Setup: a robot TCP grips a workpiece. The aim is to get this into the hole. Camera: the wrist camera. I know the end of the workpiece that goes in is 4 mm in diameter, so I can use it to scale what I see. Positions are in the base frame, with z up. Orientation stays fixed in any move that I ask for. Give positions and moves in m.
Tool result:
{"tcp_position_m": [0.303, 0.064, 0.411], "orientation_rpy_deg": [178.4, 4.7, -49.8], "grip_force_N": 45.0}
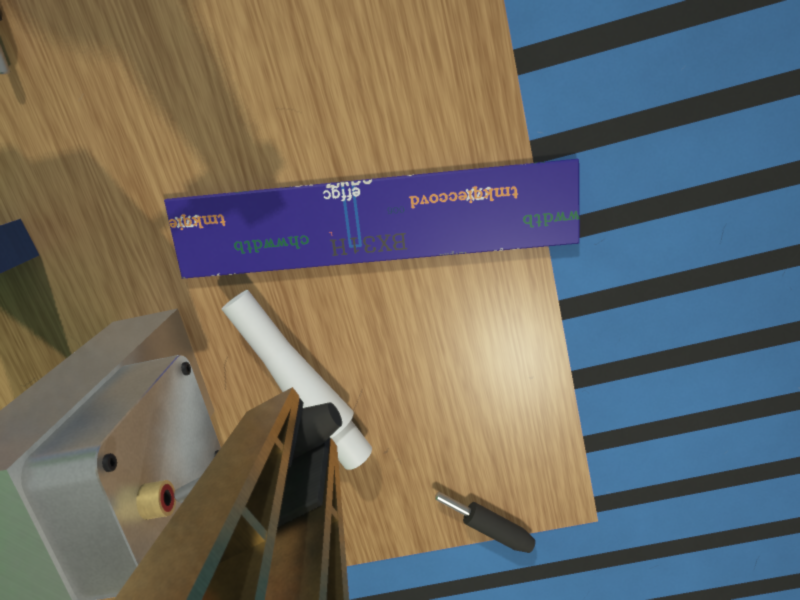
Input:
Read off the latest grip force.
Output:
45.0 N
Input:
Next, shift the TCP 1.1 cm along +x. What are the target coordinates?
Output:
[0.314, 0.064, 0.411]
